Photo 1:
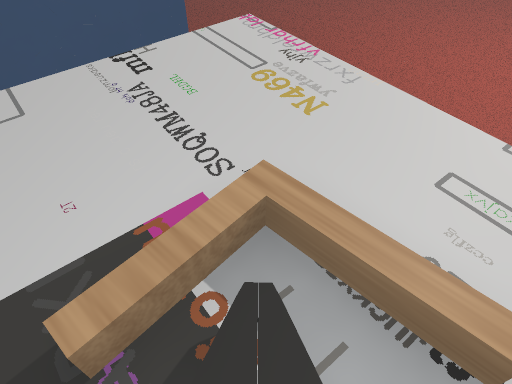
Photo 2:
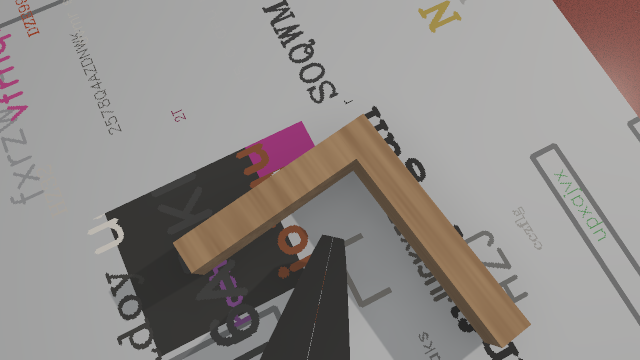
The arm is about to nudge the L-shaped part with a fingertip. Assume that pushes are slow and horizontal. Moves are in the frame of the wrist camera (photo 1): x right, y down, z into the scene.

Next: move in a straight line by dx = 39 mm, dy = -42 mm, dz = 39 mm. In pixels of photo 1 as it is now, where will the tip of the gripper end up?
(323, 202)

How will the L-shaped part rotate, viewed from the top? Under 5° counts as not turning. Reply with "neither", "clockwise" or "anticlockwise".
neither
